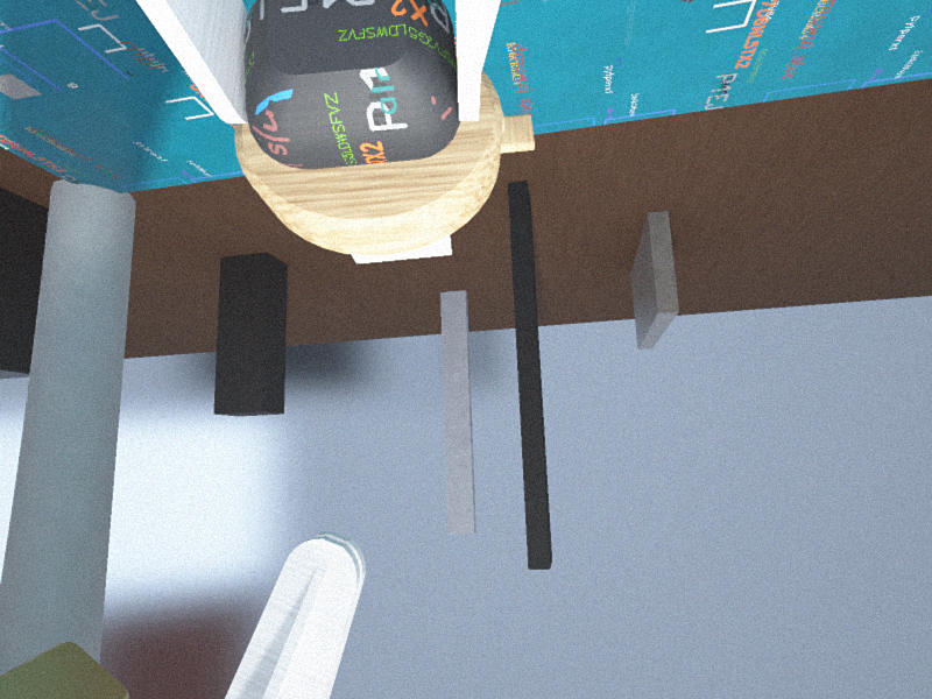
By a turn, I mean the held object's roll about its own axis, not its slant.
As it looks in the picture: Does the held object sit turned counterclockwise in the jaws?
yes

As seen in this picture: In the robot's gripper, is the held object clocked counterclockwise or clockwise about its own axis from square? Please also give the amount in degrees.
5° counterclockwise
